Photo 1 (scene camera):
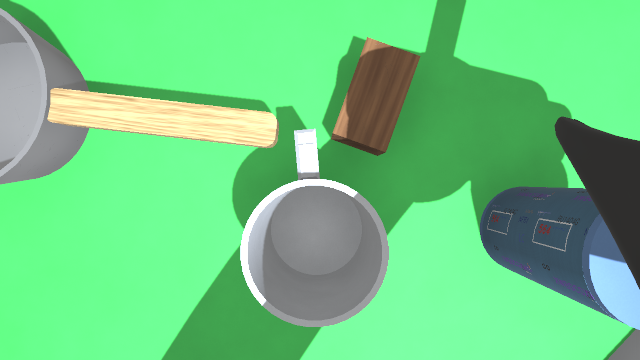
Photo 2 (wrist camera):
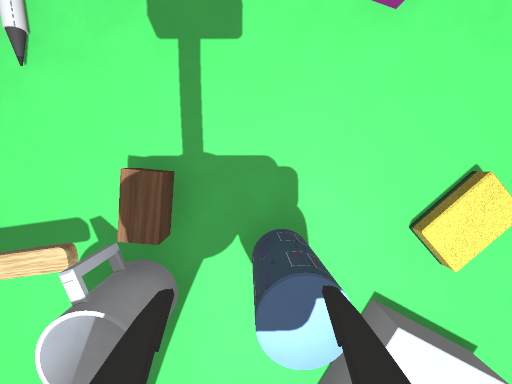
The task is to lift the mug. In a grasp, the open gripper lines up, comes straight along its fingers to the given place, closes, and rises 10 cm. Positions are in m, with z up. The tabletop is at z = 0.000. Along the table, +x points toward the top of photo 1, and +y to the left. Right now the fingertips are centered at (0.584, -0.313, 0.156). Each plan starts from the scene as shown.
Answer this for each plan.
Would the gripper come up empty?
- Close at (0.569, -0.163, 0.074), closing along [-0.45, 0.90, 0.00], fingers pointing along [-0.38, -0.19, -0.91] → No
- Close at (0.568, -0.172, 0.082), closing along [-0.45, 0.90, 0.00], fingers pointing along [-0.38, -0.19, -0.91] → No
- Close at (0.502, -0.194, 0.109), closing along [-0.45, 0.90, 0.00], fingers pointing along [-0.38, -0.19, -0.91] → Yes
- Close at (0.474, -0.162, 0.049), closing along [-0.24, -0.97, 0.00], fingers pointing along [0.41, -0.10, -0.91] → Yes
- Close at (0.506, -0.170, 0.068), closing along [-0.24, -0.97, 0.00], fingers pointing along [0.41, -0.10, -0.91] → Yes
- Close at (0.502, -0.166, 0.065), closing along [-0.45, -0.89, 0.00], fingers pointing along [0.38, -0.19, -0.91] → Yes
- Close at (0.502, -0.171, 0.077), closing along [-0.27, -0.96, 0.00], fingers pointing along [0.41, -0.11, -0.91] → Yes
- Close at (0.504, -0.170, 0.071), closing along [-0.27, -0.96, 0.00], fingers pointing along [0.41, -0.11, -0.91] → Yes
